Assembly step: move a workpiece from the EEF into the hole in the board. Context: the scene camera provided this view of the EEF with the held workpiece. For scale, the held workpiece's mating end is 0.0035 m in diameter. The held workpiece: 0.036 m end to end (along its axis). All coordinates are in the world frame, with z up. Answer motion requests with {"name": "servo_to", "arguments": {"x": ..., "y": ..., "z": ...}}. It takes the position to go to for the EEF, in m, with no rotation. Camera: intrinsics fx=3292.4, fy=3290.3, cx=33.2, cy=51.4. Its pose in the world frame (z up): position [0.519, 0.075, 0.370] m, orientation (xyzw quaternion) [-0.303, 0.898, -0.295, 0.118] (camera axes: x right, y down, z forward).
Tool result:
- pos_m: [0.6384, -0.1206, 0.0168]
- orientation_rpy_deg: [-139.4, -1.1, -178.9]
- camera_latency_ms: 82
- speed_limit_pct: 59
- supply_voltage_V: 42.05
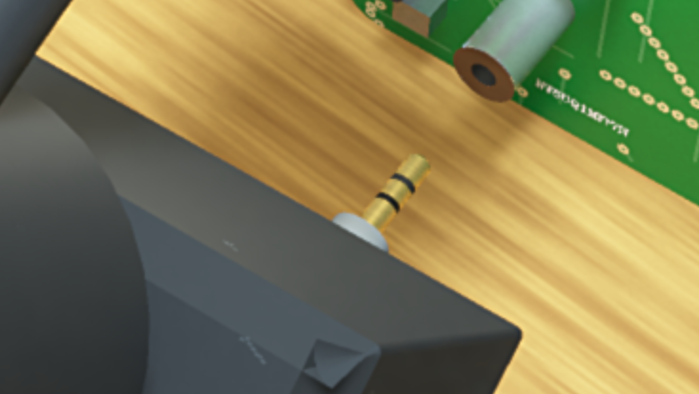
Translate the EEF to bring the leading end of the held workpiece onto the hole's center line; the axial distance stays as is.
{"name": "servo_to", "arguments": {"x": 0.6384, "y": -0.1206, "z": 0.0202}}
